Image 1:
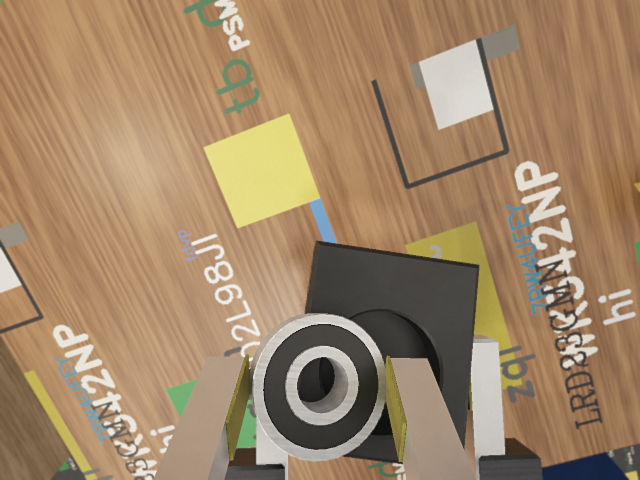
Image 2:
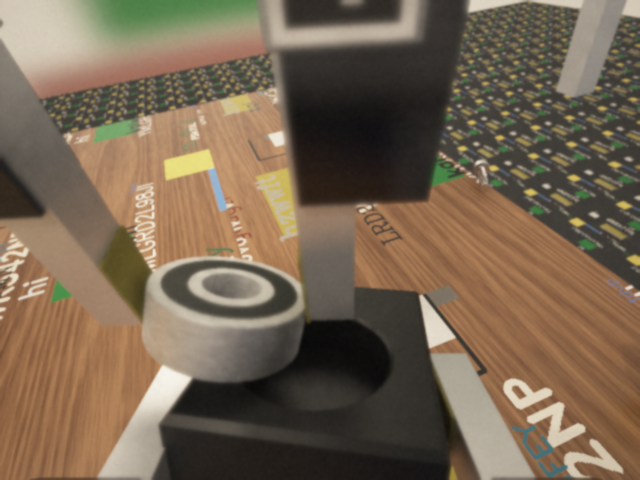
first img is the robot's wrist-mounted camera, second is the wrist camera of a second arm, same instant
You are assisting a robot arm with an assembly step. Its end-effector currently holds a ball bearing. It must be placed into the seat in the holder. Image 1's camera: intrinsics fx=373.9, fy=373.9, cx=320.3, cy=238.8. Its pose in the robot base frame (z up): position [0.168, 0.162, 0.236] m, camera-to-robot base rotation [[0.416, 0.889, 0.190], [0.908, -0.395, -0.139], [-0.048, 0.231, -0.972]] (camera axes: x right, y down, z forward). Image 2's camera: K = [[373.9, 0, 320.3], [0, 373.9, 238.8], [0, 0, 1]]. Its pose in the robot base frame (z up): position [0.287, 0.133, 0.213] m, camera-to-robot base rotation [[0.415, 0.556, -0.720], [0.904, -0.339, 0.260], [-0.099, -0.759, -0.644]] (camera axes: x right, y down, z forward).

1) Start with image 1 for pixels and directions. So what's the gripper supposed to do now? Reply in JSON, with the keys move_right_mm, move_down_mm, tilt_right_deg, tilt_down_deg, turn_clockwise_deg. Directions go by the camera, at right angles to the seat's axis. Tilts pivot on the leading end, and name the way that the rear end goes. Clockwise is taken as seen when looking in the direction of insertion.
{"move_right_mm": 21.7, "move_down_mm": 0.1, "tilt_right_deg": -12, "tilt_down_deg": 3, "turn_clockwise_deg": 0}
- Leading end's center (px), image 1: (312, 377)
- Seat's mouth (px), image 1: (381, 372)
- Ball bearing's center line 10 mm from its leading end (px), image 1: (320, 383)
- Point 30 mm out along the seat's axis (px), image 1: (409, 401)
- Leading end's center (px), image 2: (225, 332)
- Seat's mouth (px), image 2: (314, 350)
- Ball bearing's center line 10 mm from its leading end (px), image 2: (230, 295)
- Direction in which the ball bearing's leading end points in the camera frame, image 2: [-0.21, 0.94, 0.27]
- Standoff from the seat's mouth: 4.8 mm
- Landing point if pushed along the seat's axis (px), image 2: (226, 348)
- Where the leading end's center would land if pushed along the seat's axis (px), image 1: (311, 373)
